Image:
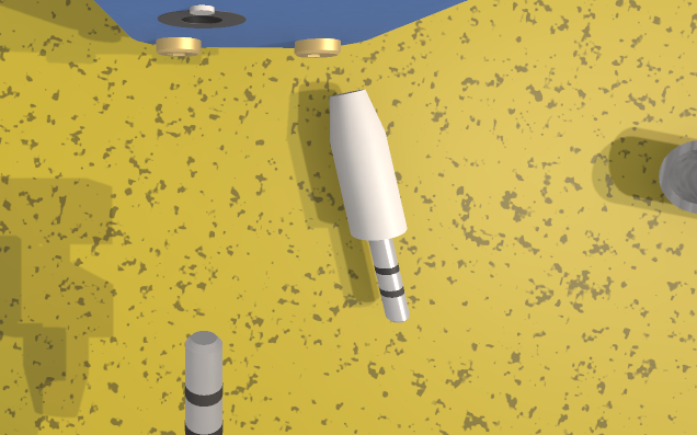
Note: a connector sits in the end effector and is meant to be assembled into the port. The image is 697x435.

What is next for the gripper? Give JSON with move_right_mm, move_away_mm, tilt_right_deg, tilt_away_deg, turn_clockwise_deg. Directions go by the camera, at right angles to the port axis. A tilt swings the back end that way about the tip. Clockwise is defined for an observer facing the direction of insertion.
{"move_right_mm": -0.4, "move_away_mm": -0.2, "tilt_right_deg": 0, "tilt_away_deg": 0, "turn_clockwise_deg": 0}
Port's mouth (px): x=201, y=19
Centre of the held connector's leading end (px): x=203, y=337
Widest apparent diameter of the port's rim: 41 px
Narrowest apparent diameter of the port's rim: 8 px
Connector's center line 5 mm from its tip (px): x=203, y=391
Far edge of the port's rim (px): x=201, y=23
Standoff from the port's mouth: 29.6 mm
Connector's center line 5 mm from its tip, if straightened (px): x=203, y=391
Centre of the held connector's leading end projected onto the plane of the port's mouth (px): x=206, y=20
